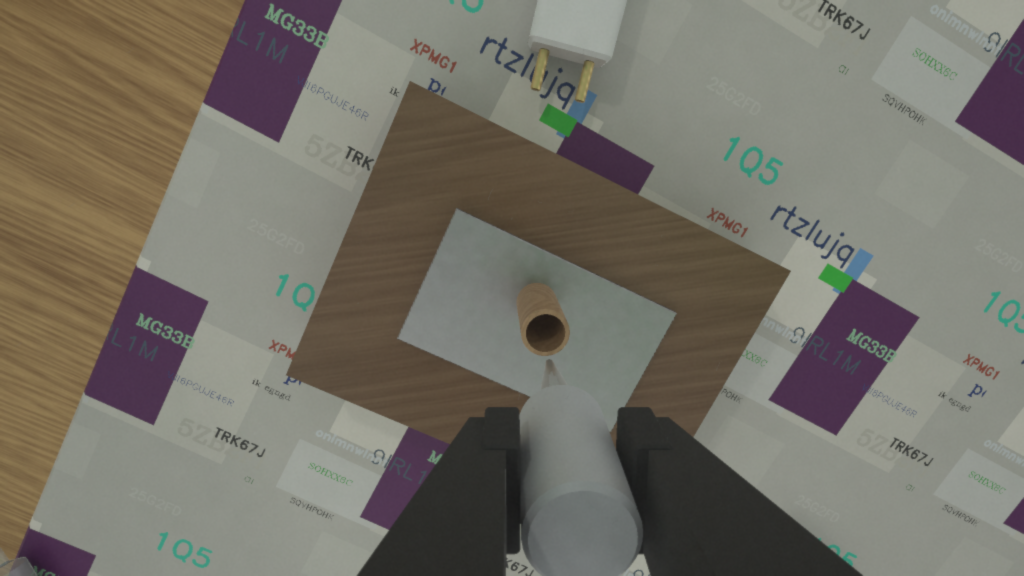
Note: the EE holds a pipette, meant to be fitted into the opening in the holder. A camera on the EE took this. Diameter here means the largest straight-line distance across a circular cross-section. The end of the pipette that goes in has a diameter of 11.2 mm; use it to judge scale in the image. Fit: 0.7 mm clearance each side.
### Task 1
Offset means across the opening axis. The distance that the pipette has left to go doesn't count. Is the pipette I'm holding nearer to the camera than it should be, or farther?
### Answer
It's farther than it should be.
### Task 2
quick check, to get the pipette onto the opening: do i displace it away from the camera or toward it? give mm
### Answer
toward the camera, 0.8 mm
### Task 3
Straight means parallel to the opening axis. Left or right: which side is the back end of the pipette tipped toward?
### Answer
Left
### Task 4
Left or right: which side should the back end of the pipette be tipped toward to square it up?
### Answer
Right
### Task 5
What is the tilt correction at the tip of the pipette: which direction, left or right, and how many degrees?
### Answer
Left, 2°
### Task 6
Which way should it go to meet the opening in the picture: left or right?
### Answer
Right
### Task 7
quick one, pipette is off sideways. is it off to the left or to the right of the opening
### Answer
to the left
